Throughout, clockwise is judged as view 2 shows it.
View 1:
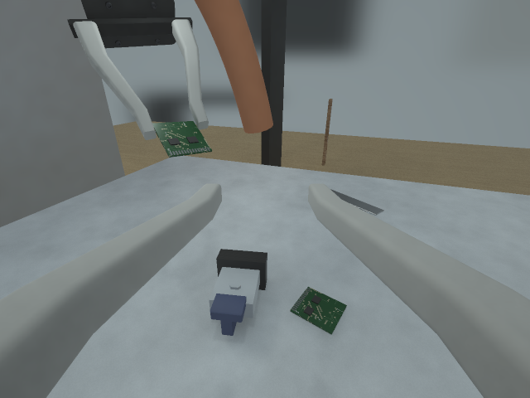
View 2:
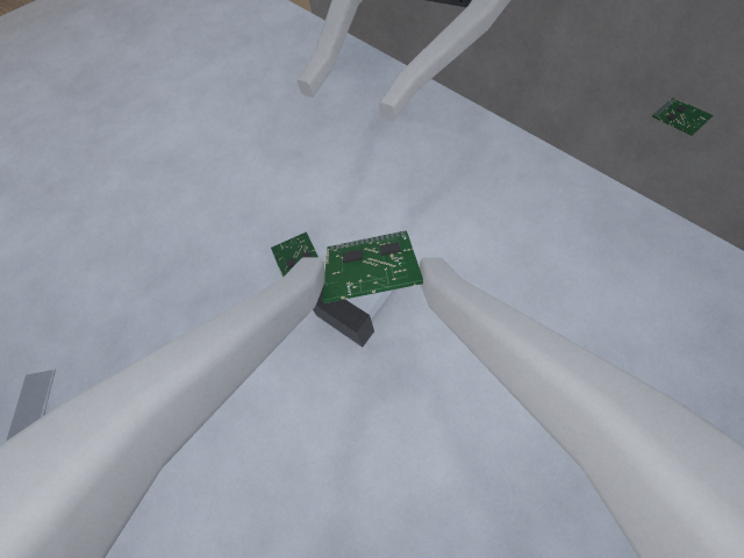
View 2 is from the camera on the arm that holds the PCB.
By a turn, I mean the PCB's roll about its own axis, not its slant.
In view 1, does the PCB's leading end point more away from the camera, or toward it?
toward
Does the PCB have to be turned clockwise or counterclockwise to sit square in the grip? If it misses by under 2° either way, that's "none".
clockwise
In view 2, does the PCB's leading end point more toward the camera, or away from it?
away
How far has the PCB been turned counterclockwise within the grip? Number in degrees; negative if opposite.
11
